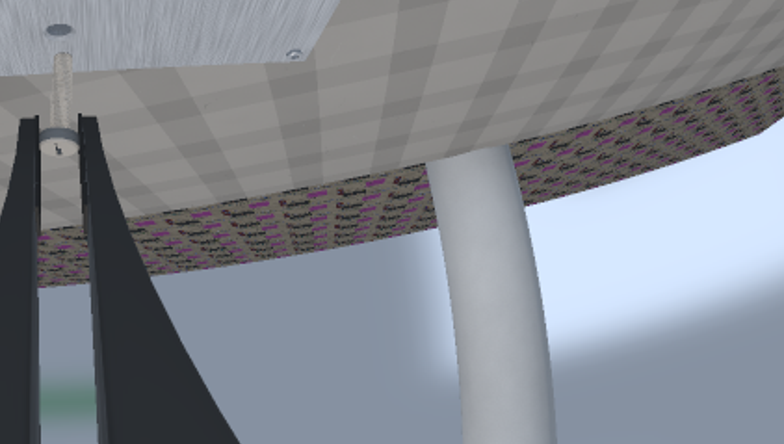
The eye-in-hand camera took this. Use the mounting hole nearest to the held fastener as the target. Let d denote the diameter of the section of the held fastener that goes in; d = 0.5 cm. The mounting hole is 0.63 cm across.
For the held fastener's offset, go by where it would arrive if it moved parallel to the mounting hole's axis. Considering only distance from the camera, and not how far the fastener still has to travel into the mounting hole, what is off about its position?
It is too far from the camera
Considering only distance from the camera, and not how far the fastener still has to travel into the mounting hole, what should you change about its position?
Move it closer to the camera
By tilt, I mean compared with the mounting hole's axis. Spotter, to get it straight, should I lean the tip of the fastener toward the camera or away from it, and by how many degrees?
Toward the camera, 4°
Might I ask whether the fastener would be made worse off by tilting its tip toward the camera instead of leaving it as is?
No
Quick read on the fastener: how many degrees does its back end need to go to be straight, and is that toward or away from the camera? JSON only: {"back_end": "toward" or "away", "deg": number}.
{"back_end": "away", "deg": 4}
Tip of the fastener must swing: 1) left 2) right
1
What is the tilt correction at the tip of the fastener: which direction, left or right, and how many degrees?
Left, 4°
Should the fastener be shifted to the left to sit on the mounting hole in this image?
Yes
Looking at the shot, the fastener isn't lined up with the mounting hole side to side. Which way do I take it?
Left
